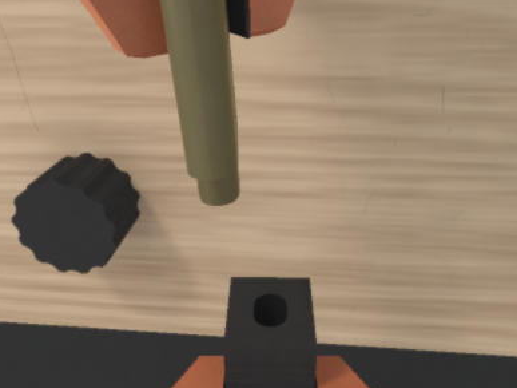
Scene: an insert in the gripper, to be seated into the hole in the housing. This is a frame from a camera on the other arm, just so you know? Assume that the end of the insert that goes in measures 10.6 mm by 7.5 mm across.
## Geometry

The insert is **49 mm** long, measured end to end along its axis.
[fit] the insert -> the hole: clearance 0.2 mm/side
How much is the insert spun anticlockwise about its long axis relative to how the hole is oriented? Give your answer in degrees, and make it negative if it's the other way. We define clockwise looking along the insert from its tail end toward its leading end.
4

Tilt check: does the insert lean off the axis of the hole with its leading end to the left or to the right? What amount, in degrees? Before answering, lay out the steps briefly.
Leading end at [220, 191]
30 mm back along its center line: [199, 21]
If it were straight, that would be at [210, 20]
The difference has a component of 11.3 px to the left
At about 6.59 px/mm, that's 11.3 / 6.59 = 1.7 mm
Its tail end leans asin(1.7 / 30) = 3° that way, so its leading end points to the right
=> 3 degrees right

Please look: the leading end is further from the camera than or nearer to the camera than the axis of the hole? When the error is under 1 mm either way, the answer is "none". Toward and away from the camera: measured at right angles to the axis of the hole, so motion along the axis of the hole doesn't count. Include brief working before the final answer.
Leading end at [220, 191], hole at [270, 309]
Gap along the axis ≈ 35.0 mm
Pushed straight in, it lands at [227, 327]
Its miss has a component of 16.7 px nearer to the camera
Scale that way ≈ 3.2 px/mm
Offset = 16.7 / 3.2 = 5.2 mm
=> nearer

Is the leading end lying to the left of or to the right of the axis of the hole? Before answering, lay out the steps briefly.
Leading end at [220, 191], hole at [270, 309]
Gap along the axis ≈ 35.0 mm
Pushed straight in, it lands at [227, 327]
Its miss has a component of 42.9 px to the left
Scale that way ≈ 4.39 px/mm
Offset = 42.9 / 4.39 = 9.8 mm
=> left

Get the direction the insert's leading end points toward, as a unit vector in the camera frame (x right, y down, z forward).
[0.06, 0.85, 0.52]
